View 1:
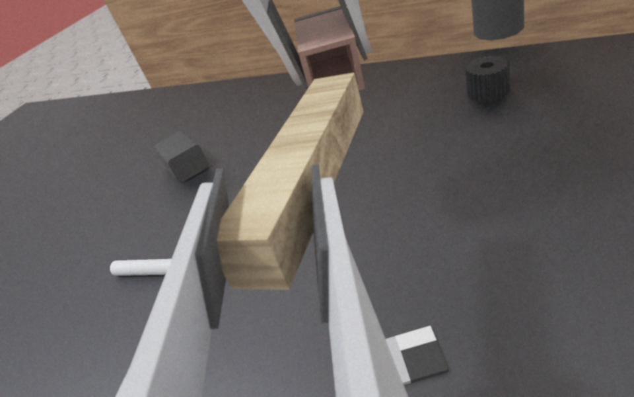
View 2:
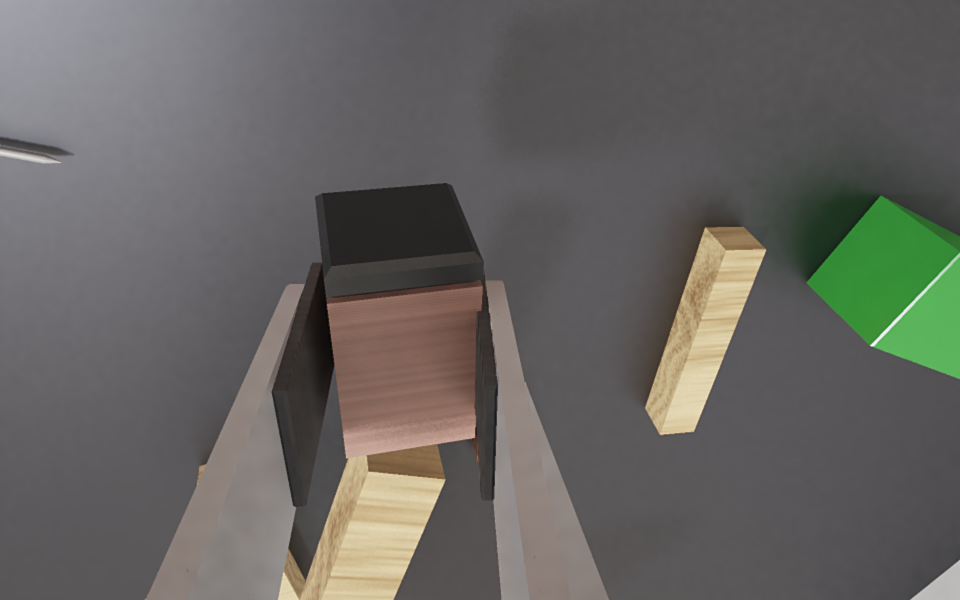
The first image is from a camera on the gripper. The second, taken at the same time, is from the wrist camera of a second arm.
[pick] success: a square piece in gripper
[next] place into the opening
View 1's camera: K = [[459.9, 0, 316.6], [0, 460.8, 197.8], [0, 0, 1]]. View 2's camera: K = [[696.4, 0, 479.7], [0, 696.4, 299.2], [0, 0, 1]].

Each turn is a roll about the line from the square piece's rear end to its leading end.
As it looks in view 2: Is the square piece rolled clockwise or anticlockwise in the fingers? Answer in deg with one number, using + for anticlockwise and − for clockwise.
-16
